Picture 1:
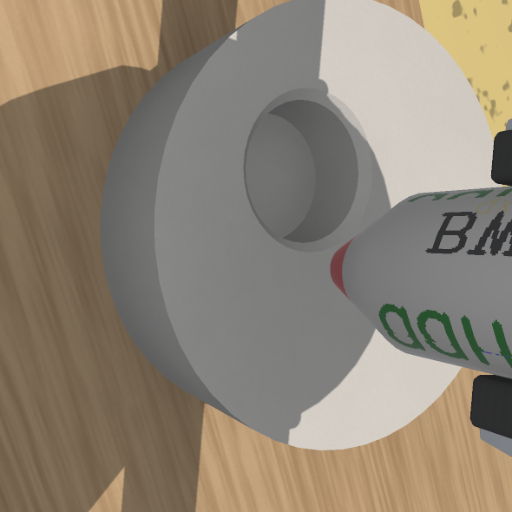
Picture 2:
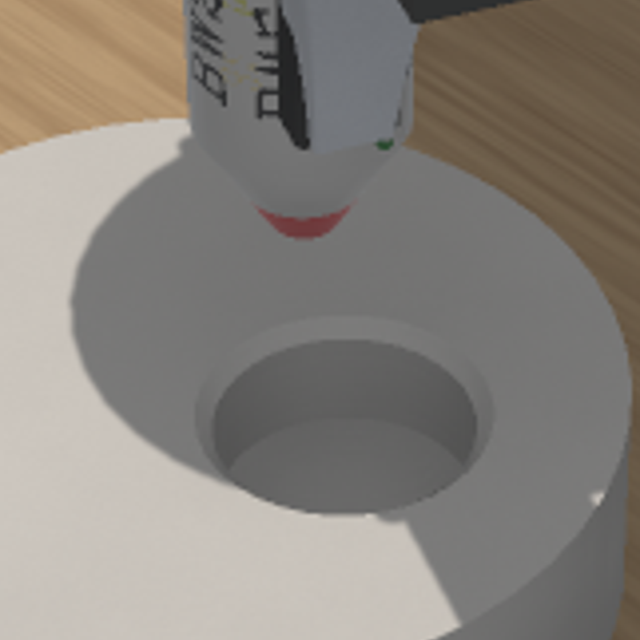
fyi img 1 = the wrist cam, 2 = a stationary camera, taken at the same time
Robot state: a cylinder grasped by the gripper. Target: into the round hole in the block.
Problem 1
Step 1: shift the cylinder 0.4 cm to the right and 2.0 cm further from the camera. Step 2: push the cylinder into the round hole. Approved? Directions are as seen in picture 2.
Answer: No. That move goes the wrong way. Shift the cylinder 0.4 cm to the right and 2.0 cm nearer to the camera. Then slide it straight in.
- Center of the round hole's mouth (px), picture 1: [311, 170]
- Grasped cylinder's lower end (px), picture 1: [347, 268]
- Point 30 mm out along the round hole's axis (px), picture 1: [453, 149]
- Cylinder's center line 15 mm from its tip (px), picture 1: [424, 274]
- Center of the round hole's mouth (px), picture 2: [344, 413]
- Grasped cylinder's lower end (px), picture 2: [304, 216]
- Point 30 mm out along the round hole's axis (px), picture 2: [341, 215]
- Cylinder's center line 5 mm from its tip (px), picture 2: [303, 183]
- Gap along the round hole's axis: 1.4 cm
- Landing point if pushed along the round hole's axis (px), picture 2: [306, 303]
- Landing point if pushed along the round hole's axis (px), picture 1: [295, 263]
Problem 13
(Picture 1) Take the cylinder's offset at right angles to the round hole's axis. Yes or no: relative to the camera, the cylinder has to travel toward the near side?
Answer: No
